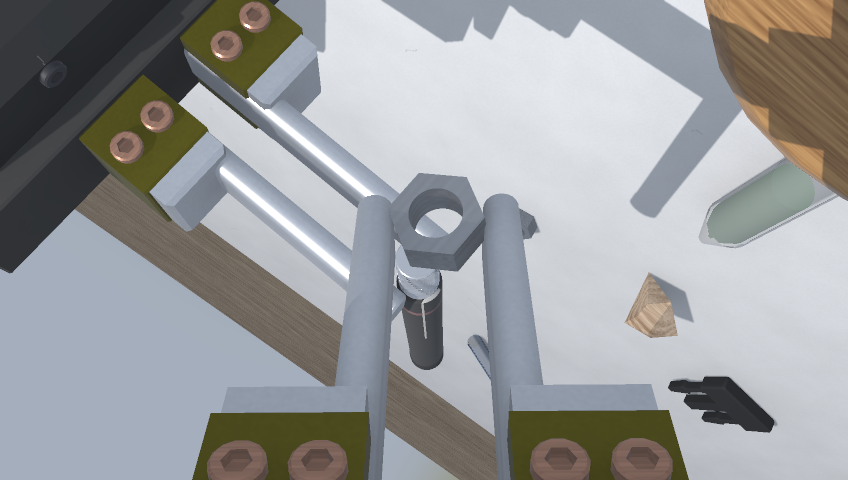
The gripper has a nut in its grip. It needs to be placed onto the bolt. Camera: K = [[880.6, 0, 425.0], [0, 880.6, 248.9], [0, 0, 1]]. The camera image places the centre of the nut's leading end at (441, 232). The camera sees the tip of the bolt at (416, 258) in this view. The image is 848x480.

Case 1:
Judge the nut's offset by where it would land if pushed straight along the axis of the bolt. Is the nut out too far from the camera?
No
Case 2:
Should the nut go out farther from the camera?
Yes
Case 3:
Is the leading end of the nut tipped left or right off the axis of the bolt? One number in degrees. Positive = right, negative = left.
6
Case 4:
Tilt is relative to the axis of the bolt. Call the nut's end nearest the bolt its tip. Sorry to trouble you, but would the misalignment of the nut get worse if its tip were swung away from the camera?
No
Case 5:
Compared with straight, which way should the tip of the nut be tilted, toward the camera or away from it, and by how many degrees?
Away from the camera, 7°
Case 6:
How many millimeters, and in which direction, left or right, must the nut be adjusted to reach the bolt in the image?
4 mm, left
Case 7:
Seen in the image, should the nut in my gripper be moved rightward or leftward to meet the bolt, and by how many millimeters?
Leftward, 4 mm
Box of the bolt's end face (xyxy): [395, 237, 438, 278]
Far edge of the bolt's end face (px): (415, 237)
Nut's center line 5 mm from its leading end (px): (437, 218)
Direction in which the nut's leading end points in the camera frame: [0.14, 0.41, 0.90]
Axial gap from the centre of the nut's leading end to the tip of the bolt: 20 mm
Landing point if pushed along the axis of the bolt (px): (441, 267)
